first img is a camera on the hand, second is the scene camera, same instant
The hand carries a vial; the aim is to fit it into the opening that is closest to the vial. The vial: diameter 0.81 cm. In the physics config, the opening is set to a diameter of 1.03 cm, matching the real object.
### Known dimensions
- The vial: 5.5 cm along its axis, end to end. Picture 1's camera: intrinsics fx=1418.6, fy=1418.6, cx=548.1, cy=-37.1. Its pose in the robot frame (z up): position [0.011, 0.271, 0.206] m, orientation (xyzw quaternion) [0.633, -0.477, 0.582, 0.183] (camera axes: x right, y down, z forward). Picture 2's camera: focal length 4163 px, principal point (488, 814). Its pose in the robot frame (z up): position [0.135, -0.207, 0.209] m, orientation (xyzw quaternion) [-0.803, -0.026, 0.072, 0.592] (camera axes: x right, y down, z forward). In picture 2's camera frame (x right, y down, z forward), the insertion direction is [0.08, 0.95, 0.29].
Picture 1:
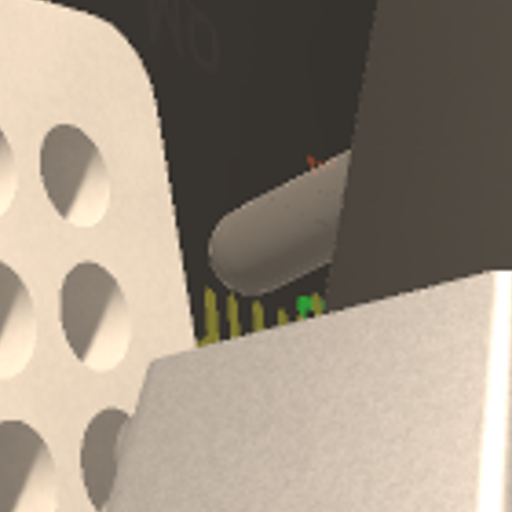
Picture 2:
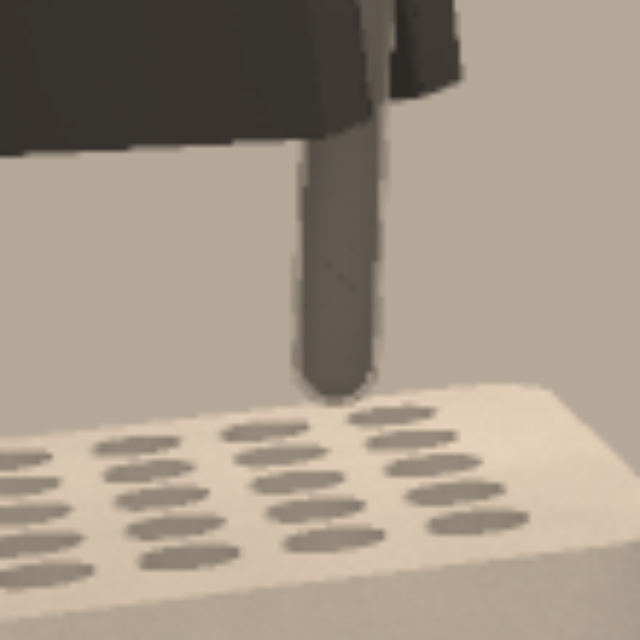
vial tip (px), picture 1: (220, 267)
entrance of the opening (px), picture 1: (96, 315)
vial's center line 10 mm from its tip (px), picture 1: (306, 222)
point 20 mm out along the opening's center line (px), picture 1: (279, 258)
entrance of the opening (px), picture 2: (332, 539)
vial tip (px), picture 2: (334, 406)
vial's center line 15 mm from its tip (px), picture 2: (339, 243)
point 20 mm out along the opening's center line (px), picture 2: (311, 328)
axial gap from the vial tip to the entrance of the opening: 12.8 mm
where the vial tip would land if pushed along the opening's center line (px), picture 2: (347, 542)
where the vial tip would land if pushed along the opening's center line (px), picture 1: (105, 303)

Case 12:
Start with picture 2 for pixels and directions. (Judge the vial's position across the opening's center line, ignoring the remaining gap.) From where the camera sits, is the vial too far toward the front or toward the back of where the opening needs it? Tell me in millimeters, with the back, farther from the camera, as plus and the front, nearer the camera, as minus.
-1.6 mm

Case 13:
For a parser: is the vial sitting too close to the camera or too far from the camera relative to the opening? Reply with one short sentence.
It is too close to the camera.

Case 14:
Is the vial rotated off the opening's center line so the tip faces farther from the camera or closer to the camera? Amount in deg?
4 degrees closer

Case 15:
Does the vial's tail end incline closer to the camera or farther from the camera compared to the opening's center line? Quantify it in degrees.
4 degrees farther

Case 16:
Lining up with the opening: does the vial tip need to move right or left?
left

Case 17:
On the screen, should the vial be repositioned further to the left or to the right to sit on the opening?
It should be repositioned further to the left.

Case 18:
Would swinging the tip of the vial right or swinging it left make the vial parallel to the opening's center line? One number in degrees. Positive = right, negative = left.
+8
